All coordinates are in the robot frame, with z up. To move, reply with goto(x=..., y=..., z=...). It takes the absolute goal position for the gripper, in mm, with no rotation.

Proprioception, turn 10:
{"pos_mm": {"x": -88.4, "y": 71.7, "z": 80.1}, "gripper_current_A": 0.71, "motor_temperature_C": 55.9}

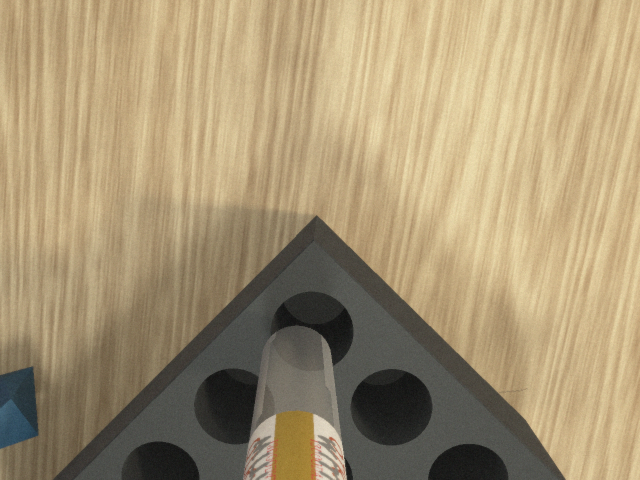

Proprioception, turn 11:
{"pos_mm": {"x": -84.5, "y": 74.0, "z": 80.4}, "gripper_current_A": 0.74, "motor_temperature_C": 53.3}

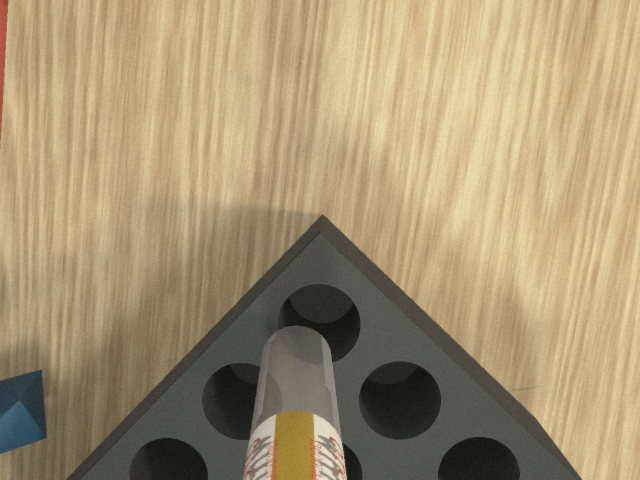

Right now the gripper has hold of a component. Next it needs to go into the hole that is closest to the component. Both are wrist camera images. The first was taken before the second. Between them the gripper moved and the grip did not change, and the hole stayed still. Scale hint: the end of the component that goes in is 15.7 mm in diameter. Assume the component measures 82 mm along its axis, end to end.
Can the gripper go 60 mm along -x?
goto(x=-144.5, y=74.0, z=80.4)

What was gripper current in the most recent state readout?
0.74 A

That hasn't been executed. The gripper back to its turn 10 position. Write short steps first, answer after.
Now at {"x": -84.5, "y": 74.0, "z": 80.4}
Move by {"x": -3.9, "y": -2.3, "z": -0.3}
x: -84.5 - 3.9 = -88.4
y: 74.0 - 2.3 = 71.7
z: 80.4 - 0.3 = 80.1
=> goto(x=-88.4, y=71.7, z=80.1)
